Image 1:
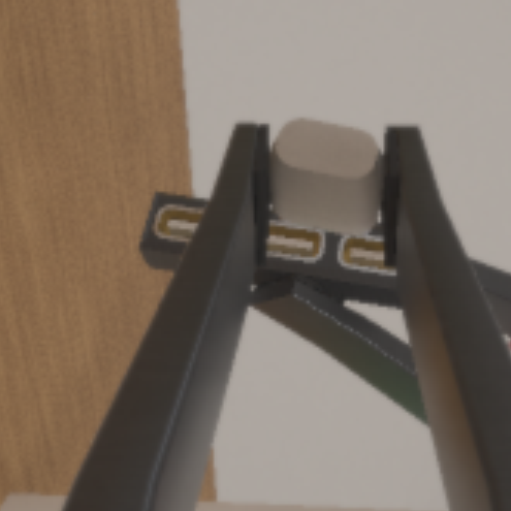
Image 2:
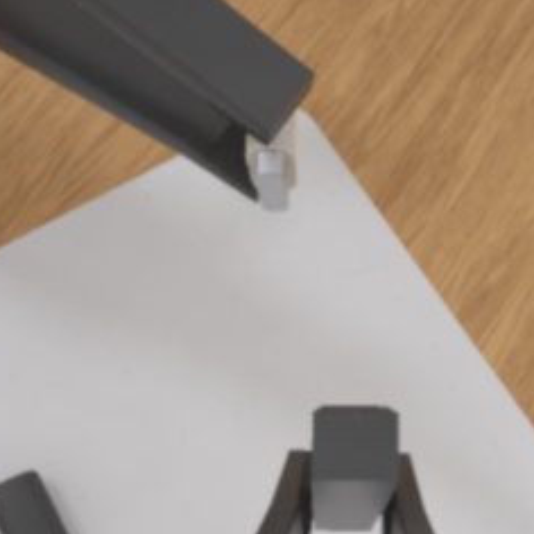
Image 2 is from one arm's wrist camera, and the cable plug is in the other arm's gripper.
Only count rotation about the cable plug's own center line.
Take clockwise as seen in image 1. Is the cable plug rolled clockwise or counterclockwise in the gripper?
Clockwise

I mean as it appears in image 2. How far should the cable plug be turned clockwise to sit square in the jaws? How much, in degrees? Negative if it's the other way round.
12

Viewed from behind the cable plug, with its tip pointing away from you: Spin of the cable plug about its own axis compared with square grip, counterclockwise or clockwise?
Clockwise

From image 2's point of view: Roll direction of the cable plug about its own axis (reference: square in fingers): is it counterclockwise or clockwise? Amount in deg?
Counterclockwise, 12 degrees
